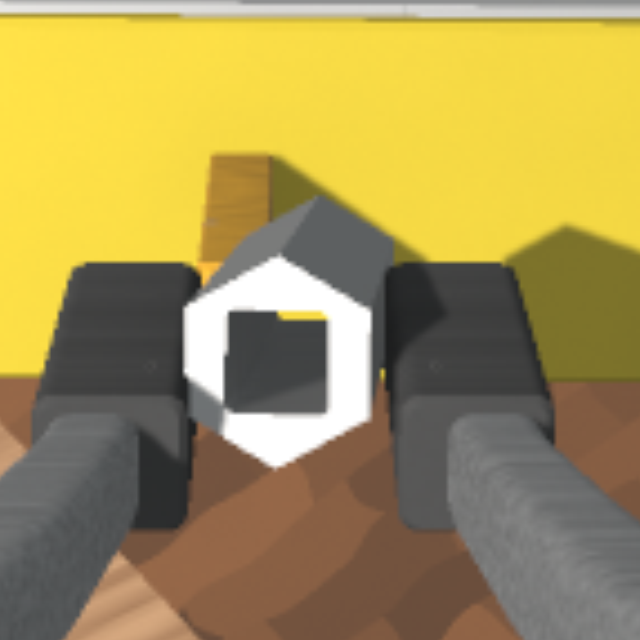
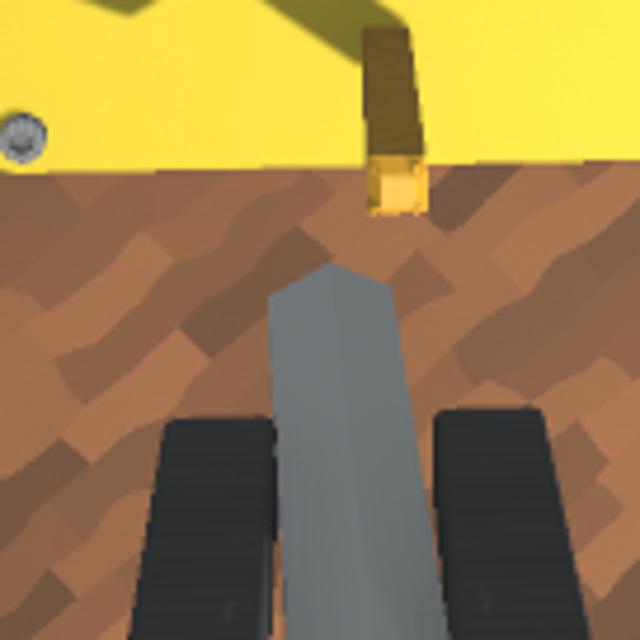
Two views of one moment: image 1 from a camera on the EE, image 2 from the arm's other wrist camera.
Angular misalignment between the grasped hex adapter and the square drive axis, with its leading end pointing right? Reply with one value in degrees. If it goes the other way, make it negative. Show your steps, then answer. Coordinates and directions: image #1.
Leading end at (319,279)
30 mm back along its center line: (286,343)
If it were straight, that would be at (325,431)
The difference has a component of 40.0 px left
At about 14.81 px/mm, that's 40.0 / 14.81 = 2.7 mm
Its tail end leans asin(2.7 / 30) = 5° that way, so its leading end points right
Answer: 5

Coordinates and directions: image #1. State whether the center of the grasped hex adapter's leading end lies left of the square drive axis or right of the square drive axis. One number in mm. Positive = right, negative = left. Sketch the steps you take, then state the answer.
Leading end at (319,279), square drive at (233,302)
Gap along the axis ≈ 11.2 mm
Pushed straight on, it lands at (317,234)
Its miss has a component of 83.1 px right
Scale that way ≈ 11.67 px/mm
Offset = 83.1 / 11.67 = 7.1 mm
Answer: 7.1

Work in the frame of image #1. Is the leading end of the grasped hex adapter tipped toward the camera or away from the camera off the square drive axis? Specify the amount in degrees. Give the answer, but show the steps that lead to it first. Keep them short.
If it were straight, the grasped hex adapter would be seen about 20° from end-on
It's seen about 9° from end-on
Its tail end leans 20 - 9 = 11° toward the camera, so its leading end points away from the camera
Answer: Away, 11°

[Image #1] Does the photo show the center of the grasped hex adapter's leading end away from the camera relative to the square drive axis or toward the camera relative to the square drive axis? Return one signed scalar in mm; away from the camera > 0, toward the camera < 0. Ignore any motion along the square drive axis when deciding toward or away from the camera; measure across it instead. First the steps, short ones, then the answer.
Image #1: leading end at (319,279), square drive at (233,302)
Image #2: leading end at (329,318), square drive at (397,191)
Let g be the gap along the axis, d the offset away from image #1's camera, and s the offset to the right in image #1
s ≈ 7.1 mm
In image #1 it looks -2.3 mm out along the axis: 0.35 g + 0.93 d - 0.05 s = -2.3
In image #2 it looks 10.5 mm out along the axis: 0.49 g - 0.87 d - 0.07 s = 10.5
Solving: g = 11.2 mm, d = -6.3 mm
Answer: -6.3
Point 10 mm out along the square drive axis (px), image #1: (230,345)
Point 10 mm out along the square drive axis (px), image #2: (402,247)
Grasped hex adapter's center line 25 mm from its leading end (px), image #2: (357,571)
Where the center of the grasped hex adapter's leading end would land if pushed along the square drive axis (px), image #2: (330,250)

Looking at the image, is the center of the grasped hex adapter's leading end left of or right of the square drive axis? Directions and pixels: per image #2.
Left

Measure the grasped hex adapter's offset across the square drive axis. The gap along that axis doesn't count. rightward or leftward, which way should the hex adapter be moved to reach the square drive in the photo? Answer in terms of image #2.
rightward
